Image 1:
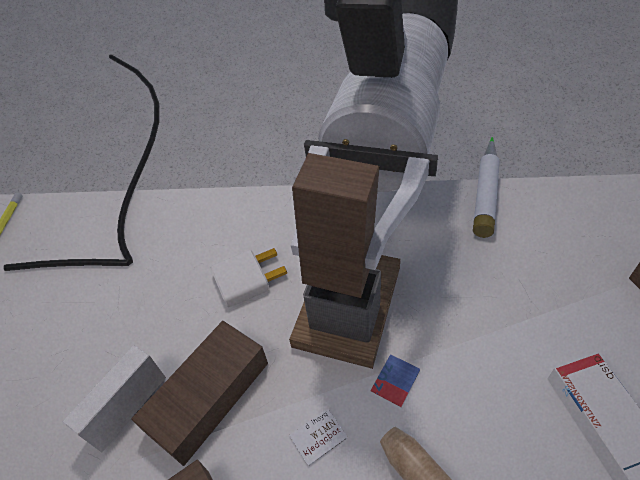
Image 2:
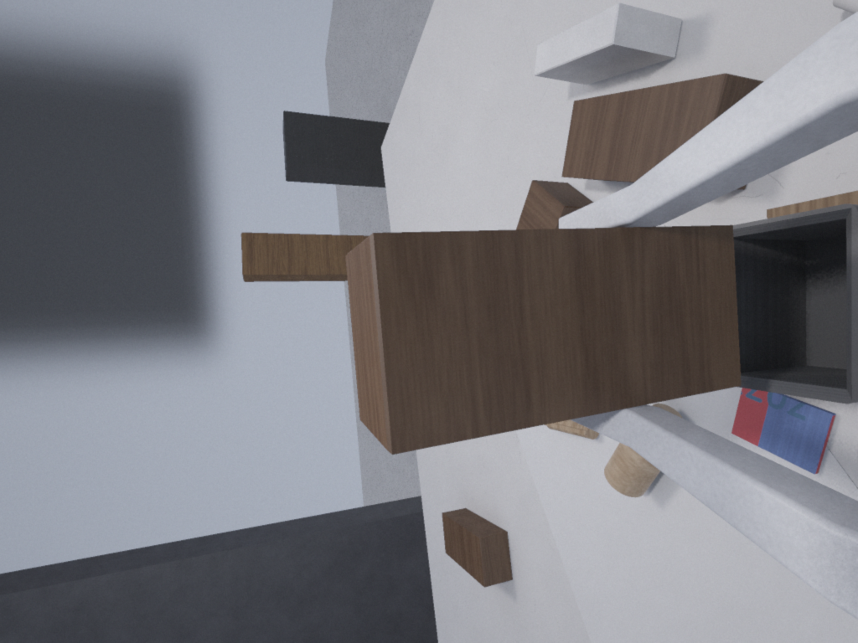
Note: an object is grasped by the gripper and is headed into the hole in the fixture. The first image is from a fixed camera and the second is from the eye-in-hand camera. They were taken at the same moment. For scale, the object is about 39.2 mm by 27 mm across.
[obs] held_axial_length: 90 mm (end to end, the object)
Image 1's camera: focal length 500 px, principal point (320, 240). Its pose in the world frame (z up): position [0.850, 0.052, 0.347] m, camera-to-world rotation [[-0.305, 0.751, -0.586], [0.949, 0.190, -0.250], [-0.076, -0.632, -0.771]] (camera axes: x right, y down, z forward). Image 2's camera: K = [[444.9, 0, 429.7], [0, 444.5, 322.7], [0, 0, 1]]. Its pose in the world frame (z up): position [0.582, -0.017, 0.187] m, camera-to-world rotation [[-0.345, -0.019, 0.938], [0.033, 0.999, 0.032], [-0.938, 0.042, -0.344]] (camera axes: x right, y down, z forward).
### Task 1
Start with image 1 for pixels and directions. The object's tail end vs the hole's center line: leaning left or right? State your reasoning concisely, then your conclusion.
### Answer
Tip at (337, 274)
50 mm back along its center line: (336, 225)
If it were straight, that would be at (332, 224)
The difference has a component of 3.9 px right
At about 1.73 px/mm, that's 3.9 / 1.73 = 2.3 mm
Its tail end leans asin(2.3 / 50) = 3° that way, so its tip points left
Answer: right
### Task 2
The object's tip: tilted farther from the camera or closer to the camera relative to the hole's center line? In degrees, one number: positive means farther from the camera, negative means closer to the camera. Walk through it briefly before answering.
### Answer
If it were straight, the object would be seen about 35° from end-on
It's seen about 34° from end-on
Its tail end leans 35 - 34 = 1° closer to the camera, so its tip points farther from the camera
Answer: 1
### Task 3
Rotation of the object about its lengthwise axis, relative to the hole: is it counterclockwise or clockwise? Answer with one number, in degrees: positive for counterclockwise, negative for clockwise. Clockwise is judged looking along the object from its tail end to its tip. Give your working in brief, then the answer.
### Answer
Across its tip, its midline runs from (309, 267) to (365, 281)
Matched to the hole, that would run from (309, 267) to (365, 281)
So it's rolled about 0°
Answer: 0
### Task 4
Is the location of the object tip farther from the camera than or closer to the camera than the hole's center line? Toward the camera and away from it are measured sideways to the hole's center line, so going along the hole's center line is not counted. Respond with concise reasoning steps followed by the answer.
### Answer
Image 1: tip at (337, 274), hole at (342, 283)
Image 2: tip at (689, 307), hole at (776, 305)
Let g be the gap along the axis, d the offset away from image 1's camera, and s the offset to the right in image 1
s ≈ -3.2 mm
In image 1 it looks 6.0 mm out along the axis: 0.56 g + 0.83 d + 0.01 s = 6.0
In image 2 it looks 18.6 mm out along the axis: 0.53 g - 0.8 d - 0.27 s = 18.6
Solving: g = 22.0 mm, d = -7.6 mm
Answer: closer
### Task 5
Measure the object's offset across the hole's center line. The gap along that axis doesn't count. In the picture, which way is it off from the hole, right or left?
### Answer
left
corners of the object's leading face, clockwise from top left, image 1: (315, 252), (370, 265), (360, 297), (303, 283)
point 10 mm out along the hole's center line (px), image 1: (341, 275)
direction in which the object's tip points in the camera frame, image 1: [0.03, 0.62, 0.78]
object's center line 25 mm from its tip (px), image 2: (616, 314)
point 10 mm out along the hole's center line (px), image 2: (750, 306)
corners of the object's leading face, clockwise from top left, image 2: (647, 244), (732, 227), (740, 382), (654, 370)
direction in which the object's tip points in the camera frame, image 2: [0.94, -0.09, 0.34]
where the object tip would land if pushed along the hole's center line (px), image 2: (745, 304)
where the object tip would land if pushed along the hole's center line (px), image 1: (338, 292)
